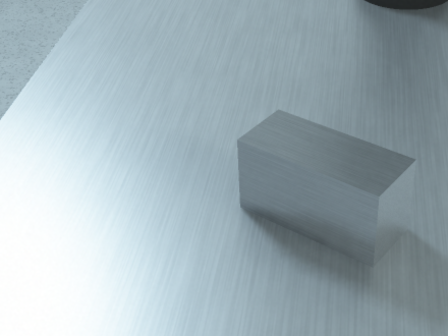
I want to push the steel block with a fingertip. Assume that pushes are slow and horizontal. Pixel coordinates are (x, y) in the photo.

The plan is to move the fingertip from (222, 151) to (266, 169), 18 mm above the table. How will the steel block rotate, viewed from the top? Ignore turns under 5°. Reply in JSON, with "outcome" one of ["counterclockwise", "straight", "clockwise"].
{"outcome": "straight"}
